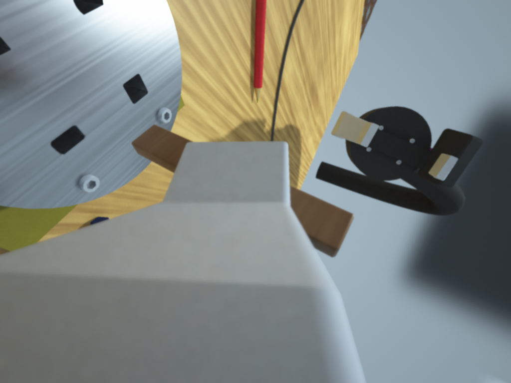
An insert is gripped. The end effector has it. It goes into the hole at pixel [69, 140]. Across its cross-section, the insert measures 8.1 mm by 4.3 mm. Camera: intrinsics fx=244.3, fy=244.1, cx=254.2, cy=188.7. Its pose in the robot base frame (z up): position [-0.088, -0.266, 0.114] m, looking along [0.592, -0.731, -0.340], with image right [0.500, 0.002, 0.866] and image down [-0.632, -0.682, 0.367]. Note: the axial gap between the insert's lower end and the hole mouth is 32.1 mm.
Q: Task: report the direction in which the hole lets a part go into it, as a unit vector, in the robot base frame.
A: [0.00, 0.00, -1.00]
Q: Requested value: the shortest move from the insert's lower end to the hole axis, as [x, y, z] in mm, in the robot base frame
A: [-5.4, -8.8, 0.0]
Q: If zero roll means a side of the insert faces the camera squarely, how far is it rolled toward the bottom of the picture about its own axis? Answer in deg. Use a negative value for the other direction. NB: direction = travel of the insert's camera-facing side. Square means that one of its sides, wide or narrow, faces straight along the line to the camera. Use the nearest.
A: -29
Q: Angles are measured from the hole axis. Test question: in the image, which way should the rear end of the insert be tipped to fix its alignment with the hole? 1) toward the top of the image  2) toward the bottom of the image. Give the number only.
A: 1
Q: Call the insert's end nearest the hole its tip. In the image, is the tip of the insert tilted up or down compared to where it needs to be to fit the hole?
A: up
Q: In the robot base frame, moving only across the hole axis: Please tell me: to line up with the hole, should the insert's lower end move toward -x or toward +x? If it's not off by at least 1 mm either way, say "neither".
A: -x
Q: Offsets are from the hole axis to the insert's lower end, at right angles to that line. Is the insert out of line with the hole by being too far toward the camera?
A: Yes
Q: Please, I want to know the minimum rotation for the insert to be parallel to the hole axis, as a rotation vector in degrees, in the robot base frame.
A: [-1, 3, 0]
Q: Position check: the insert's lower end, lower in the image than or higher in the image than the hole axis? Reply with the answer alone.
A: higher
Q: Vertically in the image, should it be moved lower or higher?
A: Lower
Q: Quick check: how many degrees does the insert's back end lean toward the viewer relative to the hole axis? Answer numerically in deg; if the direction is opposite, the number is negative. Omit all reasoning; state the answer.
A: 1
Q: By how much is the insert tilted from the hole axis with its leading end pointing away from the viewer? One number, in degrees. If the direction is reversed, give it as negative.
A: 1
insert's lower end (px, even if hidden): (145, 138)
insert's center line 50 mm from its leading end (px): (329, 228)
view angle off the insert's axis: 43°
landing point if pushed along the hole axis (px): (70, 107)
